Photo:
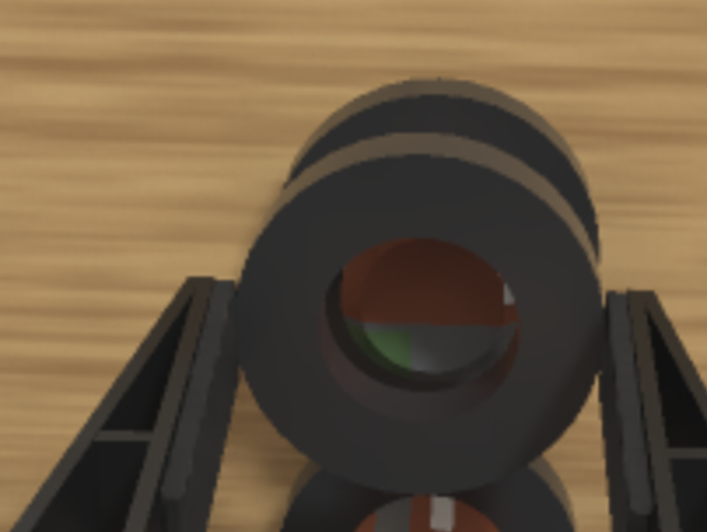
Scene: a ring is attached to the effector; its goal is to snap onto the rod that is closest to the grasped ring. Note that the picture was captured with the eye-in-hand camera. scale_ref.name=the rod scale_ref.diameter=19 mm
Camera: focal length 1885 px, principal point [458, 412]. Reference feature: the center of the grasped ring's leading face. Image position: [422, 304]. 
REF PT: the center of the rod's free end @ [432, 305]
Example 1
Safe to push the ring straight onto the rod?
Not yet. Move the ring 1.0 mm to the right and 1.7 mm further from the camera. Then guide it straight on.
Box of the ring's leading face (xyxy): [244, 132, 601, 462]
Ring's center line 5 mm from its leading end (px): [419, 324]
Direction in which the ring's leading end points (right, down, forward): [0.03, -0.44, 0.90]
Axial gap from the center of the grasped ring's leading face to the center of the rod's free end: 3.9 mm
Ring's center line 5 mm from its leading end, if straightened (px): [420, 323]
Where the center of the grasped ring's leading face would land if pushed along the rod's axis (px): [423, 290]
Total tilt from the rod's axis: 1°
